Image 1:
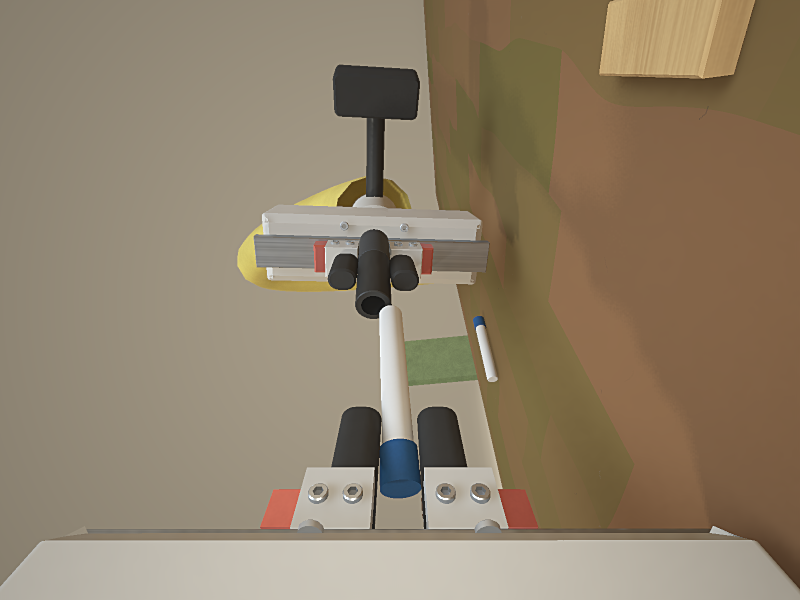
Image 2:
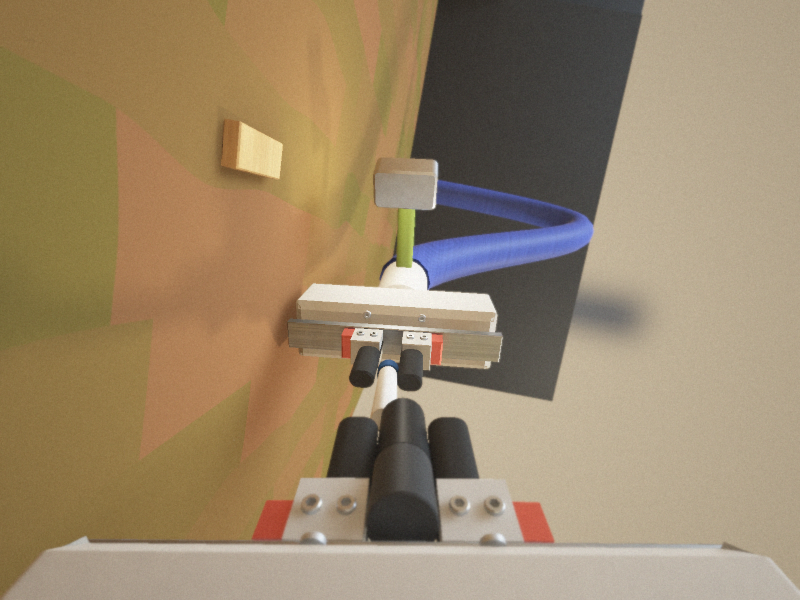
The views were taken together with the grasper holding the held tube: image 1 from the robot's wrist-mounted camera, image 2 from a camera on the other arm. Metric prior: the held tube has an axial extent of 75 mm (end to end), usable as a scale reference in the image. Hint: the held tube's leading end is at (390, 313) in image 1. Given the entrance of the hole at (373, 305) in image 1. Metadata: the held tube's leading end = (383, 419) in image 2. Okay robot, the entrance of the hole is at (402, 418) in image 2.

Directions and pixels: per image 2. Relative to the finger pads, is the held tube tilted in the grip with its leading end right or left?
right

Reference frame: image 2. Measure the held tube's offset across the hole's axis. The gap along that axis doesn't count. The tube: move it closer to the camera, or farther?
Closer

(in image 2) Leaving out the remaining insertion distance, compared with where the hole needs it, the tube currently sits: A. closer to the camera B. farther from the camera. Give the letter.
B

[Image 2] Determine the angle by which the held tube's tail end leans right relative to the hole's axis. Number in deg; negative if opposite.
-1

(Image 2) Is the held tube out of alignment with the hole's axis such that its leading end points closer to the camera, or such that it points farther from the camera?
closer

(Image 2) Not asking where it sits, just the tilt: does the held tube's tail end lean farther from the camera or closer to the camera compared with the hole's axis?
farther
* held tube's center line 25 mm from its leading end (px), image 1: (393, 356)
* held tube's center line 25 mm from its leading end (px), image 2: (385, 398)
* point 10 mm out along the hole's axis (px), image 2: (402, 407)
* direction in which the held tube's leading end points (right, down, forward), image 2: [0.00, 0.07, -1.00]
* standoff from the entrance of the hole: 2.6 mm
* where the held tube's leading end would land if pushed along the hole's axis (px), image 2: (382, 422)
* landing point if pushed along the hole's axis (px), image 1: (390, 309)

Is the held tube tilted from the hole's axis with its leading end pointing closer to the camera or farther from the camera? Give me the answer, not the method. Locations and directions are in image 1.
closer
